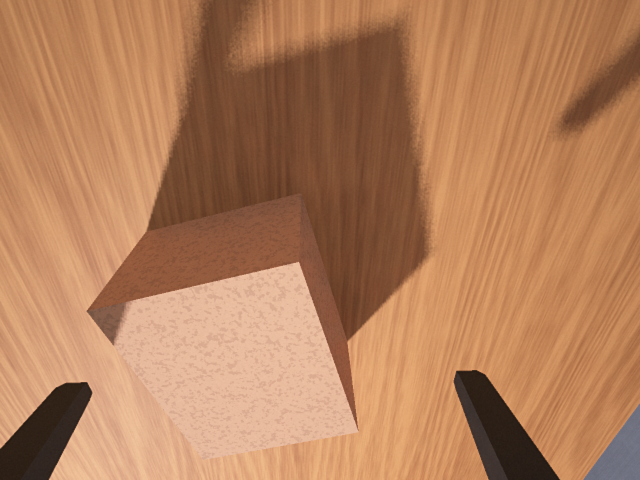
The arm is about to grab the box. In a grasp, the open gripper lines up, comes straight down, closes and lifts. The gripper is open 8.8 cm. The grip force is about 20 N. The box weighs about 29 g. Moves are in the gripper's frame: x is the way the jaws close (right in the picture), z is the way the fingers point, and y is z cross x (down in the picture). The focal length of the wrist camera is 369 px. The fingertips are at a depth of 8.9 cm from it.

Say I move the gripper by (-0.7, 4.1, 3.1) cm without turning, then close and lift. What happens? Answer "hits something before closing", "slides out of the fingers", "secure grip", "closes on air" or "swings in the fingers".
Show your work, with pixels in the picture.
Open fingertips: (150, 387) and (388, 379)
Their height above the table: 1.1 cm
Way in: clear.
The fingers overlap it by 2.6 cm from their tips.
They meet a corner or a slope.
That's too steep for friction to hold.
Answer: slides out of the fingers

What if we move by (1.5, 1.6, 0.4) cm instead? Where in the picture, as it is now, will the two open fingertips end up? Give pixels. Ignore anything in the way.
(174, 409) and (494, 399)

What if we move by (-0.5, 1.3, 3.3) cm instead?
(138, 329) and (401, 322)

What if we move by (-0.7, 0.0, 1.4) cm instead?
(89, 343) and (411, 334)
